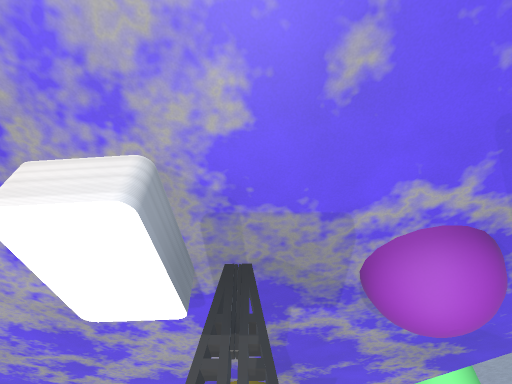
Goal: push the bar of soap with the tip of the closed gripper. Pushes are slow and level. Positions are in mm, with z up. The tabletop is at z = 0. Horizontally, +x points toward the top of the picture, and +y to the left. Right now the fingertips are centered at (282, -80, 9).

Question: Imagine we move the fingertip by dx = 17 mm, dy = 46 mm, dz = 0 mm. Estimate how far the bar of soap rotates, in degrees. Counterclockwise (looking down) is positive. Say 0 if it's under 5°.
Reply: 0

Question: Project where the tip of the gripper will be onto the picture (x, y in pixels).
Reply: (132, 247)

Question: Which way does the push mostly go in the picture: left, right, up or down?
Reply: left

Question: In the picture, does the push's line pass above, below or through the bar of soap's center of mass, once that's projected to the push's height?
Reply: Through it
